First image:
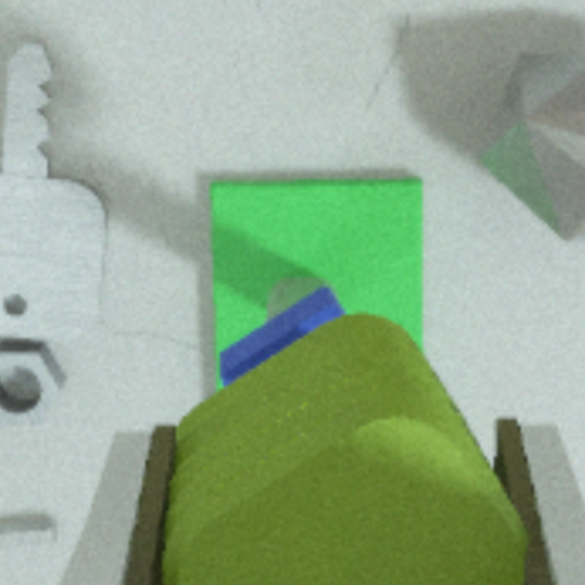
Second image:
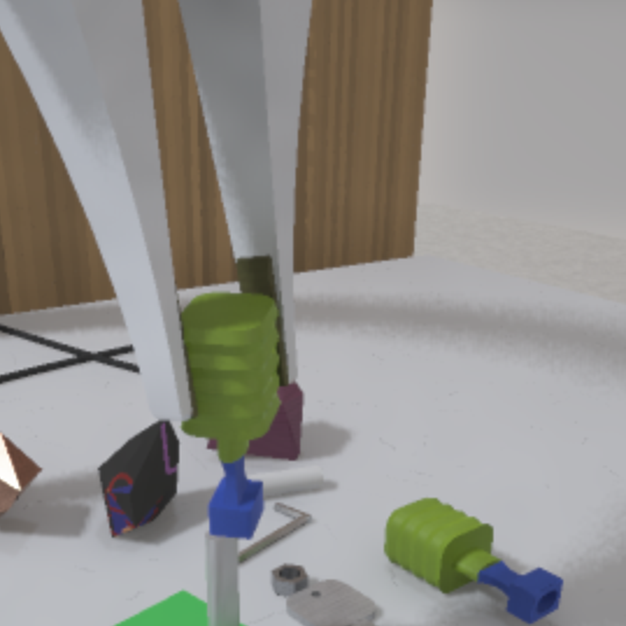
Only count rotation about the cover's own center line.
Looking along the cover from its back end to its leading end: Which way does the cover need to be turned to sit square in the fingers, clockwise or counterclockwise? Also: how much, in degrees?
clockwise, 31°

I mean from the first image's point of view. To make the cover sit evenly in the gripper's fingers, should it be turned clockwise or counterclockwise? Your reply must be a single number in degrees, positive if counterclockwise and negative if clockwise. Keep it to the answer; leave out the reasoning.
-31
